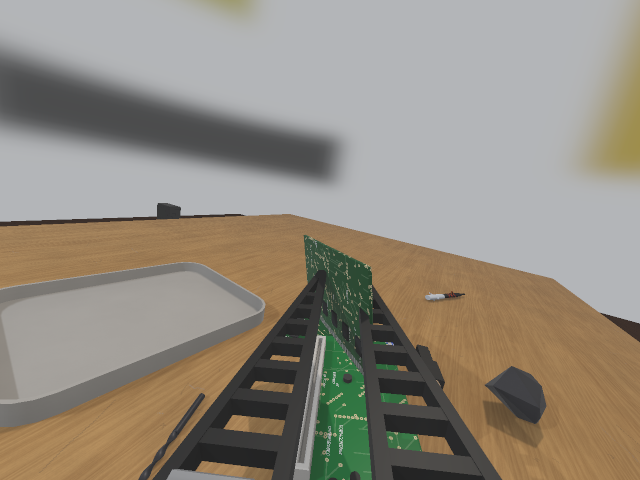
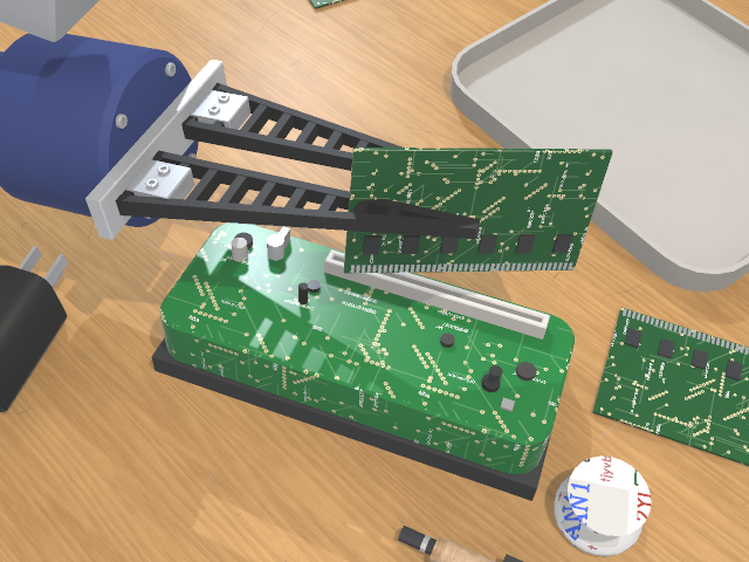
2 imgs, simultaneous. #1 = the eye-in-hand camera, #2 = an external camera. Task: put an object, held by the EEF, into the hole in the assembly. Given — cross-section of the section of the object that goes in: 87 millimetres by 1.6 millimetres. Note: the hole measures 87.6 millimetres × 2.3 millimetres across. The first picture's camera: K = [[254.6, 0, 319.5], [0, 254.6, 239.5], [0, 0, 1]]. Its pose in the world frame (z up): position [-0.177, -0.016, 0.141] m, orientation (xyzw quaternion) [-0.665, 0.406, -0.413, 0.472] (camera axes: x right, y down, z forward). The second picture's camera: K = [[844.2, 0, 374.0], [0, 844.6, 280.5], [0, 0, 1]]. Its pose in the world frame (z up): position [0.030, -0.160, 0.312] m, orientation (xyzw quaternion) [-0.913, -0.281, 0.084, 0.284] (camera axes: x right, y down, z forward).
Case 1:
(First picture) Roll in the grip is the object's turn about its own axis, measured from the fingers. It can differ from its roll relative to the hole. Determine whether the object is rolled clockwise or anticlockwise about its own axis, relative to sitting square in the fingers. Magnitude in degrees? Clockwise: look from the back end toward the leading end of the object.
anticlockwise, 26°
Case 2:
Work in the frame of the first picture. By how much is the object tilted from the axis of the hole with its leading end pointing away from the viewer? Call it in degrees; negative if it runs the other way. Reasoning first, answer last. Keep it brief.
Leading end at x=333, y=335
50 mm back along its center line: x=328, y=252
If it were straight, that would be at x=336, y=252
The difference has a component of 0.1 px away from the viewer
At about 0.46 px/mm, that's 0.1 / 0.46 = 0.2 mm
Its back end leans asin(0.2 / 50) = 0° that way
=> 0
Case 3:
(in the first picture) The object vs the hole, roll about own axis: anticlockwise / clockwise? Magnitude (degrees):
anticlockwise, 26°
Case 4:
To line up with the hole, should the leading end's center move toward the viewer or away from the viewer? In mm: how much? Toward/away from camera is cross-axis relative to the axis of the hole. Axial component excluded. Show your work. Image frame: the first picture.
The first picture: leading end at x=333, y=335, hole at x=313, y=381
The second picture: leading end at x=460, y=270, hole at x=435, y=287
Let g be the gap along the axis, d the offset away from the first picture's camera, and s the offset to the right in the first picture
s ≈ 10.4 mm
In the first picture it looks 23.9 mm out along the axis: 0.76 g + 0.65 d - 0.03 s = 23.9
In the second picture it looks 8.3 mm across the axis (right is positive): 0.99 d - 0.12 s = 8.3
Solving: g = 23.6 mm, d = 9.6 mm
=> toward, 9.6 mm
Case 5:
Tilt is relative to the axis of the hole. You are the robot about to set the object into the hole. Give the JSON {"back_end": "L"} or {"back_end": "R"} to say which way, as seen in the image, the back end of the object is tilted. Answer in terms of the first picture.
{"back_end": "L"}
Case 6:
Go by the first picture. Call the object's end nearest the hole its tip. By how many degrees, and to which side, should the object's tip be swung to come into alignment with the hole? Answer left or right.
5 degrees, left
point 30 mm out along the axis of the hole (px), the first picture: x=314, y=333
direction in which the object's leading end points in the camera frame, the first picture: [0.06, 0.98, 0.20]
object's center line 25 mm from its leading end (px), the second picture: x=471, y=217
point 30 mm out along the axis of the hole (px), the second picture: x=443, y=233
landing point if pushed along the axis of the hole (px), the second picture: x=452, y=311
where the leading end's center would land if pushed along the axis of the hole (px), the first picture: x=331, y=370
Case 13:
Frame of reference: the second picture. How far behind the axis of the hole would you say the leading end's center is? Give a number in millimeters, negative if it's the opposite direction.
-11.3
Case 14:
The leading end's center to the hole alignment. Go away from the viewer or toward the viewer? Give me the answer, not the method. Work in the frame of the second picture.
away
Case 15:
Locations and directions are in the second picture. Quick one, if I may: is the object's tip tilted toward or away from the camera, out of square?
Toward
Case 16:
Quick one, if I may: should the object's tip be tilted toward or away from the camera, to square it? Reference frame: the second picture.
Away
